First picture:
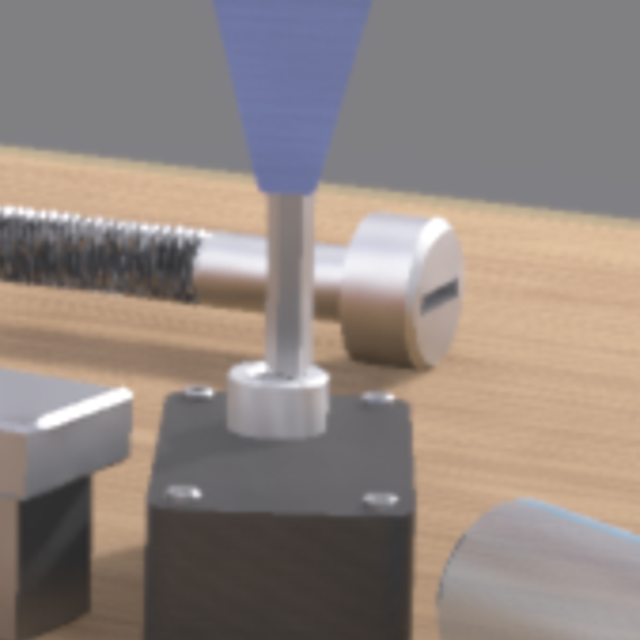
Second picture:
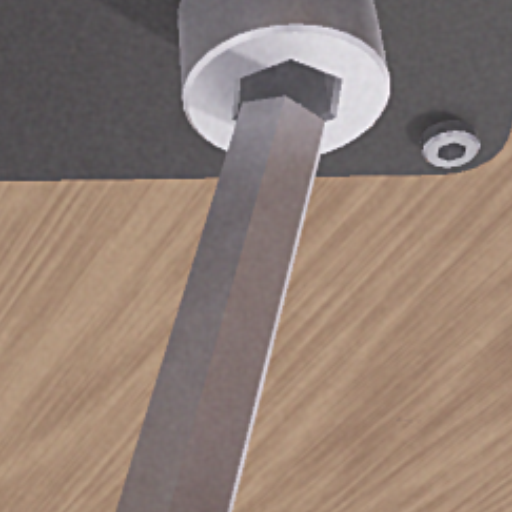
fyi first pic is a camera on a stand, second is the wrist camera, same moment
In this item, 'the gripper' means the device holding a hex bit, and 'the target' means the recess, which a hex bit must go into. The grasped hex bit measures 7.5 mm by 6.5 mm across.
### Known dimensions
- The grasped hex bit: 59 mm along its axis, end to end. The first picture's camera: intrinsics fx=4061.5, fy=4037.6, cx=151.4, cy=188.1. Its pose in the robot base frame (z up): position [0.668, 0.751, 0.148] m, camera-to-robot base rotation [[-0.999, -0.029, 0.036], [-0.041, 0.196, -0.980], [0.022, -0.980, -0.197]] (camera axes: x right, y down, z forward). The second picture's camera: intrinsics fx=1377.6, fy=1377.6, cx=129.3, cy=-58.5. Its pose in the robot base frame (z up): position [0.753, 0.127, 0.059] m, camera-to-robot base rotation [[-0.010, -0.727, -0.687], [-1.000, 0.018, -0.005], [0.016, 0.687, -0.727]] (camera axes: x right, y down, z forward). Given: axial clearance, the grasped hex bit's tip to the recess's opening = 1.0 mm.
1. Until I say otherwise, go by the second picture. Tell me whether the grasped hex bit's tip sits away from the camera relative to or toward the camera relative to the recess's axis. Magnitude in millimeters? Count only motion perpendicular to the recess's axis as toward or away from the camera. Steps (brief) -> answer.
The second picture: leading end at (282, 123), recess at (286, 99)
The first picture: leading end at (288, 367), recess at (277, 372)
Let g be the gap along the axis, d the offset away from the second picture's camera, and s the offset to the right in the second picture
s ≈ -0.5 mm
In the second picture it looks 1.8 mm out along the axis: 0.77 g + 0.64 d = 1.8
In the first picture it looks 1.7 mm across the axis (right is positive): 0.99 d - 0.14 s = 1.7
Solving: g = 1.0 mm, d = 1.6 mm
Answer: away, 1.6 mm
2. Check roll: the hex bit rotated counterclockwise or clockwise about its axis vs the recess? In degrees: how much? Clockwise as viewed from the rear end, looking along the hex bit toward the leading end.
0°
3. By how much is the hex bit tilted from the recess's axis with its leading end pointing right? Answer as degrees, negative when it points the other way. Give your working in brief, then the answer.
Leading end at (282, 123)
30 mm back along its center line: (183, 480)
If it were straight, that would be at (329, 501)
The difference has a component of 142.6 px left
At about 16.04 px/mm, that's 142.6 / 16.04 = 8.9 mm
Its rear end leans asin(8.9 / 30) = 17° that way, so its leading end points right
Answer: +17
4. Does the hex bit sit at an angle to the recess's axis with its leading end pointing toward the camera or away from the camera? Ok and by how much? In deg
away, 3°
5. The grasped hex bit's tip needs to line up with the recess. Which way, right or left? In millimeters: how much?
right, 0.5 mm
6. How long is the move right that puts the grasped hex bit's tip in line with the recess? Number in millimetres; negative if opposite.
+0.5
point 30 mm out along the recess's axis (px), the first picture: (282, 191)
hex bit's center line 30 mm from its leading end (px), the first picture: (291, 205)
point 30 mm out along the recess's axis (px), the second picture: (334, 473)
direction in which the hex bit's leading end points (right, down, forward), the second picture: [0.29, -0.65, 0.70]
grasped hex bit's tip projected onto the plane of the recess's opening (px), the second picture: (281, 113)
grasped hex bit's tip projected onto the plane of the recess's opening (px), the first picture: (288, 373)
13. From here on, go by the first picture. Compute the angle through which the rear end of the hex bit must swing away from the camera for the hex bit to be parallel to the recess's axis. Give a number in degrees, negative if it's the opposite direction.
+18
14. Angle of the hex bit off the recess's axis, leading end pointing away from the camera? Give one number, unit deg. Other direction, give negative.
+18
